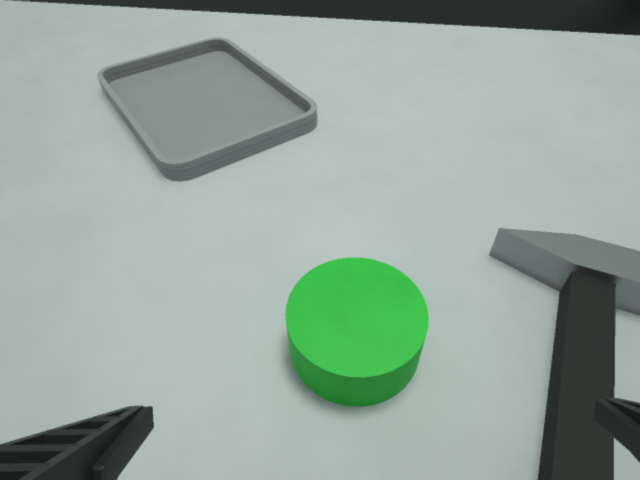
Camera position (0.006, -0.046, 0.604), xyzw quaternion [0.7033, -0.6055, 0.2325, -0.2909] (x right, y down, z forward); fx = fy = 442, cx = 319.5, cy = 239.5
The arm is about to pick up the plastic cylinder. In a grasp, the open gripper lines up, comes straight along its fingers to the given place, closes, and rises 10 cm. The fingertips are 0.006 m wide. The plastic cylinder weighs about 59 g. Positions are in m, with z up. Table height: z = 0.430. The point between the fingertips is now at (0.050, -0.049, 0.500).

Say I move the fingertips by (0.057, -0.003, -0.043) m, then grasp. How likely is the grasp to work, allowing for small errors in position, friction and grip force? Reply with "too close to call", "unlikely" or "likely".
too close to call
